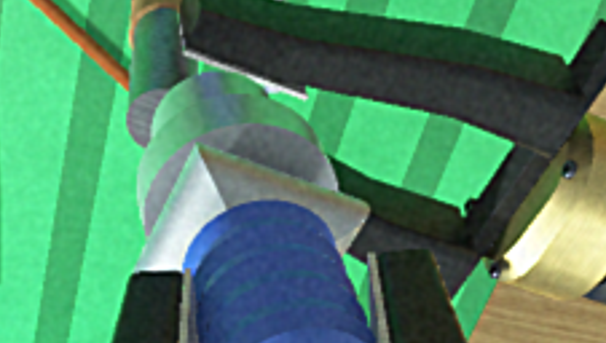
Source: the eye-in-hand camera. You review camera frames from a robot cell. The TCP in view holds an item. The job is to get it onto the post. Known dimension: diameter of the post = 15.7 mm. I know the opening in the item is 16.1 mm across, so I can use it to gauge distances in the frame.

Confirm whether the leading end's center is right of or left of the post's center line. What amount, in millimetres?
Right, 11.1 mm
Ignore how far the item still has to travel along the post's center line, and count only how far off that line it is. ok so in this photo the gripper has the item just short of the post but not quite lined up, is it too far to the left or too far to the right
too far to the right
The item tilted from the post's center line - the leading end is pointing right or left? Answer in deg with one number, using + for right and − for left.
-9
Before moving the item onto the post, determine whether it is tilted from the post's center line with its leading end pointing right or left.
Left
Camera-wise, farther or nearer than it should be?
Nearer
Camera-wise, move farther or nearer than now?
Farther
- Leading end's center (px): (215, 130)
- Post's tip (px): (162, 122)
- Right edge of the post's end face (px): (198, 123)
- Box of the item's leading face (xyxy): [151, 70, 277, 185]
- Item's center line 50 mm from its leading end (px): (261, 271)
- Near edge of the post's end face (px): (162, 89)
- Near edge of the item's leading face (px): (216, 70)
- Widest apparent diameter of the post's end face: 73 px
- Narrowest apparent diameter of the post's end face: 64 px
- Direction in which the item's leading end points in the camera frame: [-0.20, -0.68, 0.71]
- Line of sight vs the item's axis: 30 degrees
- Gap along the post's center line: 11.9 mm
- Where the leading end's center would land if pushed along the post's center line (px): (214, 101)
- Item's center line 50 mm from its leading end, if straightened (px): (218, 276)
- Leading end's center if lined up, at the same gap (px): (161, 151)
